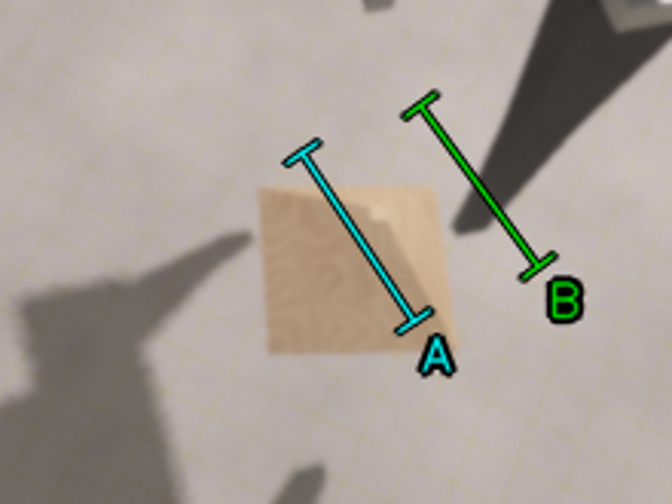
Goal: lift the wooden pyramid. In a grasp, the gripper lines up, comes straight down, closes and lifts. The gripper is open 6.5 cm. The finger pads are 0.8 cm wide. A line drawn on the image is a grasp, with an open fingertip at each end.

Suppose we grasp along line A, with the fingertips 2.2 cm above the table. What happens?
It slips out of the fingers as they lift.
